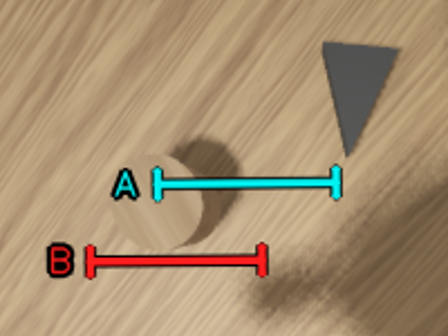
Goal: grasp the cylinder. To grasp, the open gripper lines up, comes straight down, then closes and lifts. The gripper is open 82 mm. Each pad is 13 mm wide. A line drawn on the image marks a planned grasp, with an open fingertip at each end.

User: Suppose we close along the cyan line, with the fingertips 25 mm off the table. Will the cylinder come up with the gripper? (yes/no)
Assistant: no
